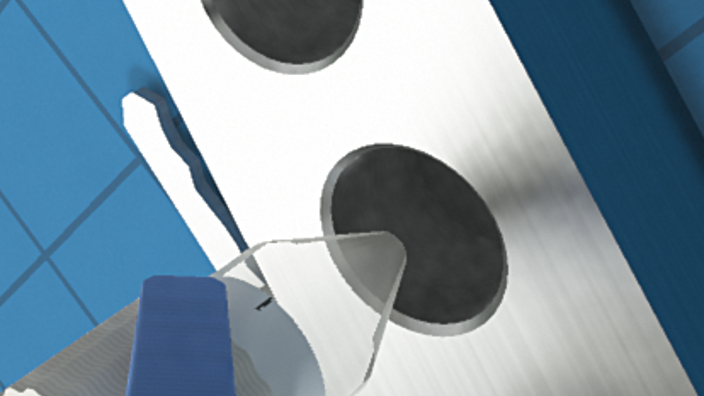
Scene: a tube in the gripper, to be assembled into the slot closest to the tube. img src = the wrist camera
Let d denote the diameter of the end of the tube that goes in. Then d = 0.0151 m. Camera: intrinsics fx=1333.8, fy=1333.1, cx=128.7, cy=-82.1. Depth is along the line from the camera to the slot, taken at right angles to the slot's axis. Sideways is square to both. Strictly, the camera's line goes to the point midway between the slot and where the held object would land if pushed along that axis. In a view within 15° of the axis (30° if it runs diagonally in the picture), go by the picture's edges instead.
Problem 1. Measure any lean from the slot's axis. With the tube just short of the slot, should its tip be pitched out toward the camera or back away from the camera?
Back away from the camera
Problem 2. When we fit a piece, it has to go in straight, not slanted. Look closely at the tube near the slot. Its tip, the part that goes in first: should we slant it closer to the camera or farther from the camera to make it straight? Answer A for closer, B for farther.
B
